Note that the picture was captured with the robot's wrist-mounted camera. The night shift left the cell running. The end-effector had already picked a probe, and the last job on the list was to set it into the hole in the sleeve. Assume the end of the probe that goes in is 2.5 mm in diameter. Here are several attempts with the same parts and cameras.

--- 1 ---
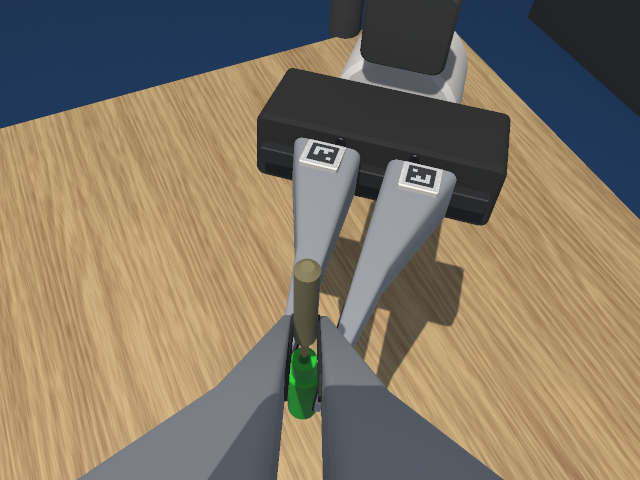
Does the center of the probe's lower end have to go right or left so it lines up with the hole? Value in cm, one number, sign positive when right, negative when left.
0.00
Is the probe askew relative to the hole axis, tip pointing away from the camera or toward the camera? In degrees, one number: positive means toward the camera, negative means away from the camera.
0
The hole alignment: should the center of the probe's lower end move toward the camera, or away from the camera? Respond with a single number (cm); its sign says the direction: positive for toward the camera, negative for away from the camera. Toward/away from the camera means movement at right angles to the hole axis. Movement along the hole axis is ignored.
-0.01

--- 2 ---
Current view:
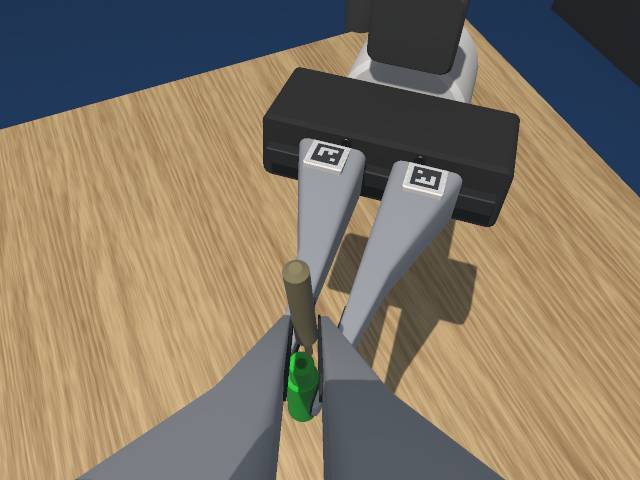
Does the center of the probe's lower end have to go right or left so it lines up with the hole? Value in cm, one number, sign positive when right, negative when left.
-0.27
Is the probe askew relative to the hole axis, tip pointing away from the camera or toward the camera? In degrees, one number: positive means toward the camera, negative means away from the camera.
0
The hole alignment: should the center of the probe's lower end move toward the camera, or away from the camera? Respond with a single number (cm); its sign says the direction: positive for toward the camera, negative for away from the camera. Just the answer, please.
0.11

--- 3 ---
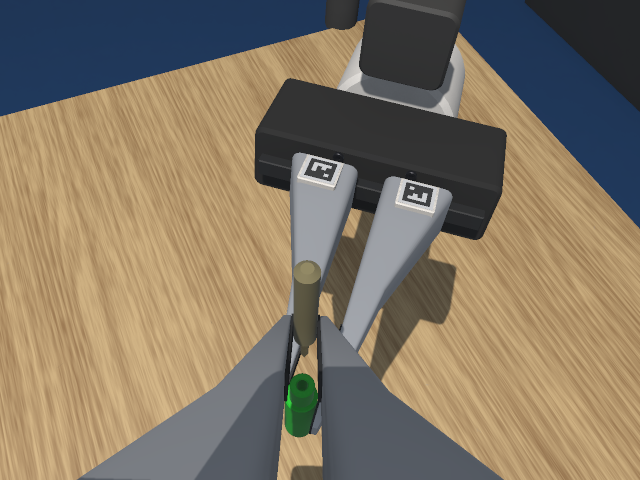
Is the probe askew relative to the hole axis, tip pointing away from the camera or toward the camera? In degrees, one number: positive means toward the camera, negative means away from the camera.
1
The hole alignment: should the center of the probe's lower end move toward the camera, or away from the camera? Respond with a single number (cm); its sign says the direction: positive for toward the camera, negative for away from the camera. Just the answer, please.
0.57

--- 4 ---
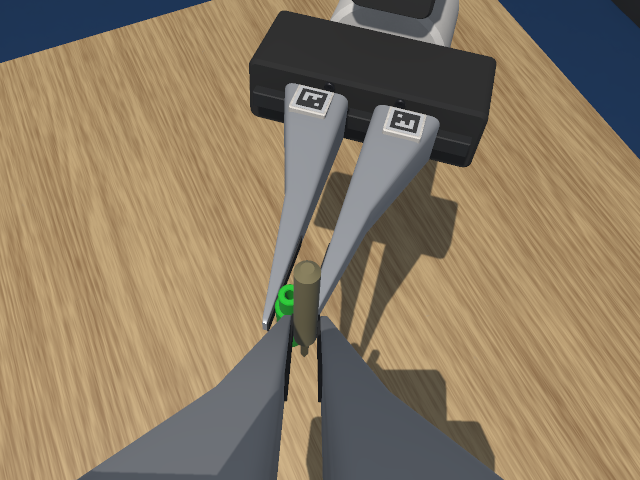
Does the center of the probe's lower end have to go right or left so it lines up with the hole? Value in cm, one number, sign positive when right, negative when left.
-0.42
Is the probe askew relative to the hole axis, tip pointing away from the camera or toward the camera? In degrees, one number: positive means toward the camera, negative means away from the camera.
6
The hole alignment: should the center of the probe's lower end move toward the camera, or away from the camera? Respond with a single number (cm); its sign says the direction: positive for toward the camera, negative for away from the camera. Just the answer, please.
-2.52

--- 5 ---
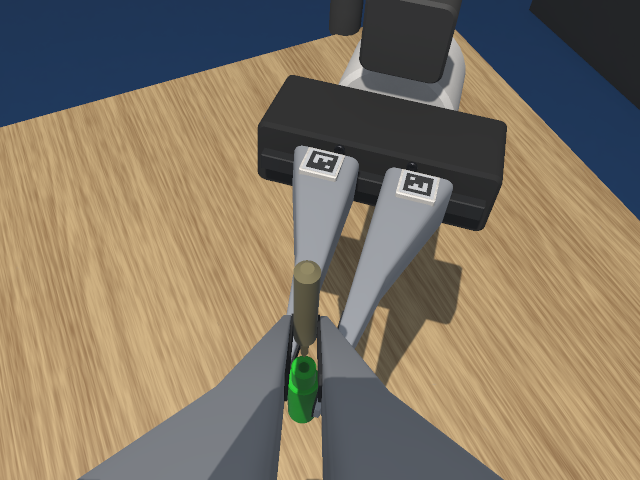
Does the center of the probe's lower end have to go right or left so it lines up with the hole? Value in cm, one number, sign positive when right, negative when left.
0.00
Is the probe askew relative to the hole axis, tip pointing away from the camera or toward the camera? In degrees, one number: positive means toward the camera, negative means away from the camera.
0
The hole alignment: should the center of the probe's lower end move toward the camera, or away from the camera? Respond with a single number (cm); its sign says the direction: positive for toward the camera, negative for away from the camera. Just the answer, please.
0.00

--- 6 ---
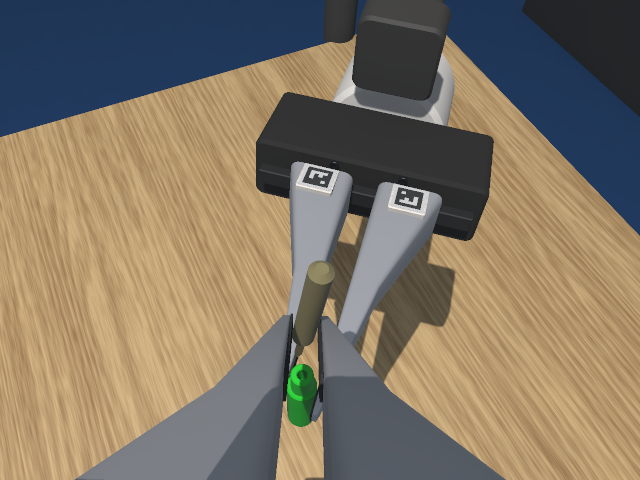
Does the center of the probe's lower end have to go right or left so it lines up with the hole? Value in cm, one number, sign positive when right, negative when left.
0.17
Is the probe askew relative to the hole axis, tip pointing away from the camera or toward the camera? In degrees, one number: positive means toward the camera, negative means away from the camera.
0
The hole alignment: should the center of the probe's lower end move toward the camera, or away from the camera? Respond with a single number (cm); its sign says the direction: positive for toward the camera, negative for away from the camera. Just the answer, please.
-0.29

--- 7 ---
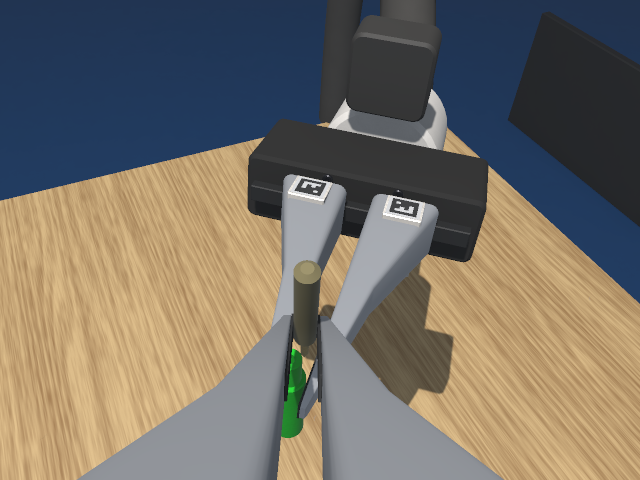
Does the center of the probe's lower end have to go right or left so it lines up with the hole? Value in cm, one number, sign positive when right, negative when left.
-0.45
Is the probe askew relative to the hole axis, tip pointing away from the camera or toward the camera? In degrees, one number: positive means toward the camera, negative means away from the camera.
-11
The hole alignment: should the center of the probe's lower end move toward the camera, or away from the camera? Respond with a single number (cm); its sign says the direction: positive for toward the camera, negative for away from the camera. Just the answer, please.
0.00

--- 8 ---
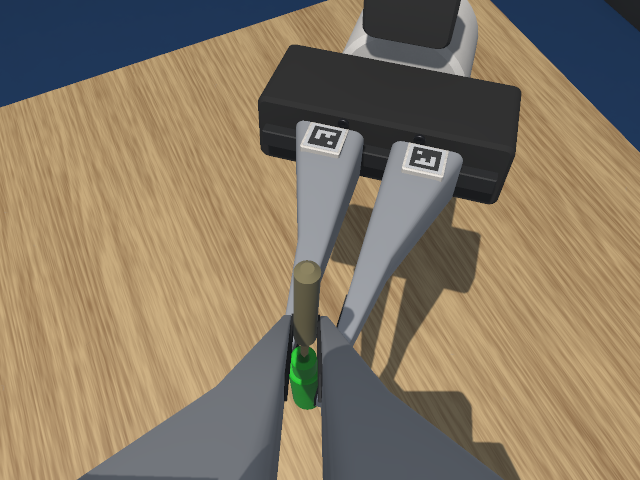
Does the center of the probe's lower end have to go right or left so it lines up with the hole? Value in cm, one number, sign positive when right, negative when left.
-0.02
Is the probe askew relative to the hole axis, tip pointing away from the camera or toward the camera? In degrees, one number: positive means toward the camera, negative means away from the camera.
3
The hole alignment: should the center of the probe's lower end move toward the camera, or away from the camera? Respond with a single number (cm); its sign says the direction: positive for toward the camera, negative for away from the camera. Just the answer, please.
-0.02
